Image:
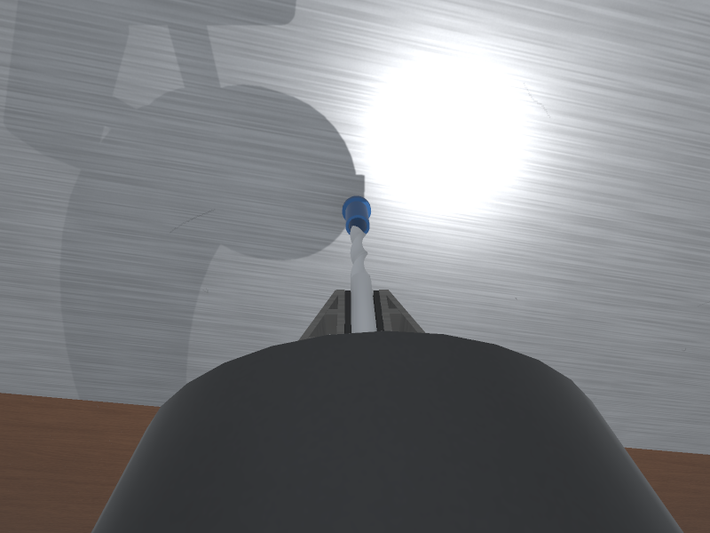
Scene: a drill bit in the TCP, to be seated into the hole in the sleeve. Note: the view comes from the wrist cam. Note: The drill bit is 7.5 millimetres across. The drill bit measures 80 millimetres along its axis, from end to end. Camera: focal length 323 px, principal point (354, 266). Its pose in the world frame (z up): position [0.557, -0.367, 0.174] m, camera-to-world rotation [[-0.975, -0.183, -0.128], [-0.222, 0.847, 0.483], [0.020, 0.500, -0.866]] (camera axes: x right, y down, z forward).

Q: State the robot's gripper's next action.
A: It's lined up and straight, so push it straight in.
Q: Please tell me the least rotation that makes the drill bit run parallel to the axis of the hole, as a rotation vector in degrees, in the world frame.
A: [0, 0, 0]
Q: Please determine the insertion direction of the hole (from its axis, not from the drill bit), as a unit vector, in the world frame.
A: [0.00, 0.00, -1.00]
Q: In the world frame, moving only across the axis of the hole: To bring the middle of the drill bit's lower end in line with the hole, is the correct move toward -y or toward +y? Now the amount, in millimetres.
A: 0.0 mm
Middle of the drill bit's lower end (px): (357, 231)
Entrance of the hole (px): (357, 226)
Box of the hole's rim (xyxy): [348, 218, 366, 234]
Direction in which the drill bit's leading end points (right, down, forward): [-0.02, -0.50, 0.87]
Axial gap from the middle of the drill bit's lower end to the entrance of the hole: 5.6 mm
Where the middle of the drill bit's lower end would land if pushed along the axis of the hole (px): (357, 226)
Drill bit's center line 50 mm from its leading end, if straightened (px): (361, 289)
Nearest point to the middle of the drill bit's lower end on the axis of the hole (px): (358, 231)
